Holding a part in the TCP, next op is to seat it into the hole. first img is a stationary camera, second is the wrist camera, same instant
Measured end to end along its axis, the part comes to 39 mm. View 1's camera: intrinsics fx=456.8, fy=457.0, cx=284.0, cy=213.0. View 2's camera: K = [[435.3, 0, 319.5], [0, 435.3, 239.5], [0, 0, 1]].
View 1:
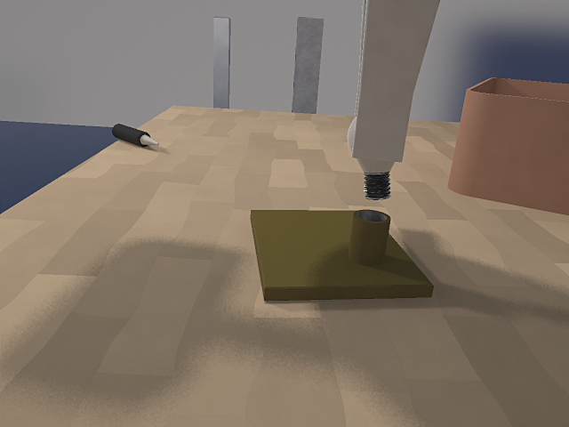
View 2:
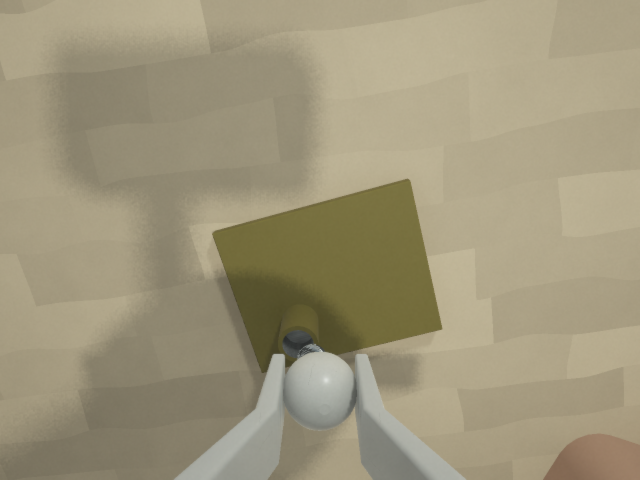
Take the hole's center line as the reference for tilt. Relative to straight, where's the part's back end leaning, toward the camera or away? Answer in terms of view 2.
It's leaning toward the camera.
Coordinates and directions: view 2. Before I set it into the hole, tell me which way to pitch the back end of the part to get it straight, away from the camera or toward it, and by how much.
Away from the camera by 9°
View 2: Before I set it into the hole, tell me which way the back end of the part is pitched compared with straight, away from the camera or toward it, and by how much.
Toward the camera by 9°
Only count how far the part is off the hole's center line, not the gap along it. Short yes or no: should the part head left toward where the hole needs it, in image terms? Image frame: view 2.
Yes
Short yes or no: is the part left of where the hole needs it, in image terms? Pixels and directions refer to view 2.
No
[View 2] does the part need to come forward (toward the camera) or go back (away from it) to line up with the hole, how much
forward, 1 mm
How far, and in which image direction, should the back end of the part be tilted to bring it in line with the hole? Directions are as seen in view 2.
6° to the left
